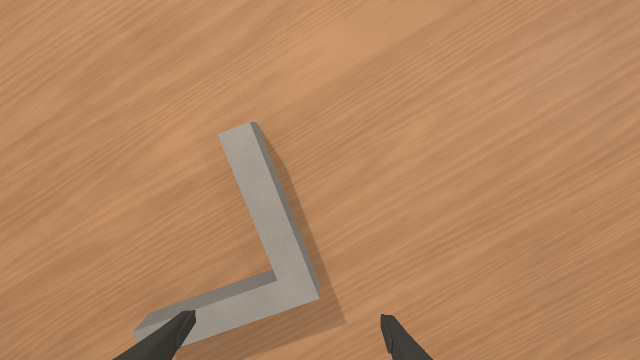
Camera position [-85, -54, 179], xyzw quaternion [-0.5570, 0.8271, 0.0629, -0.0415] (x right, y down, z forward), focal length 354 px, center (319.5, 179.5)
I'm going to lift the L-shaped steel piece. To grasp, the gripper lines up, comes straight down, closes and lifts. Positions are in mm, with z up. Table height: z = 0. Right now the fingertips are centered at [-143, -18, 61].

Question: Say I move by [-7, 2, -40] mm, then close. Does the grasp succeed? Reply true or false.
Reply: false
